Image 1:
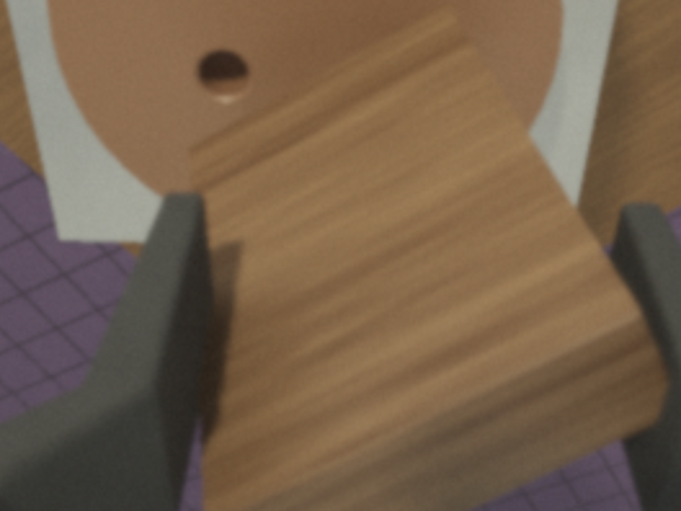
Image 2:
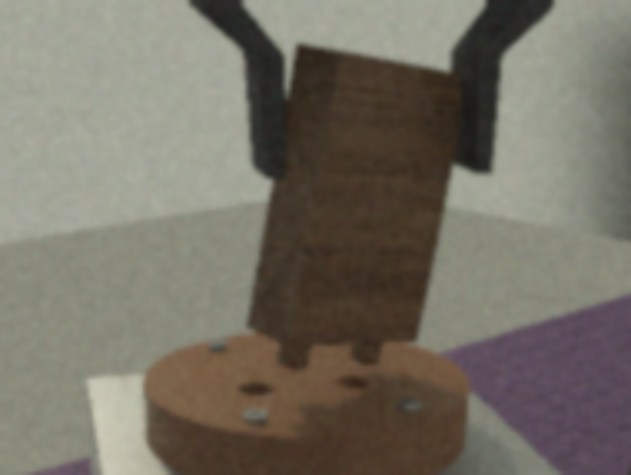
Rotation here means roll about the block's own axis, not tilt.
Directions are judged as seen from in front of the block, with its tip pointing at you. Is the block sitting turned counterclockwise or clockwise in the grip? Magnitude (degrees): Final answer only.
29° clockwise
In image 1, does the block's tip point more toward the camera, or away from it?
away
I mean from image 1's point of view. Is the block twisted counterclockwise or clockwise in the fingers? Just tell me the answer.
counterclockwise
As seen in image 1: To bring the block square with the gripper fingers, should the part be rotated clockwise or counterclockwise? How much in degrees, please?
29° clockwise
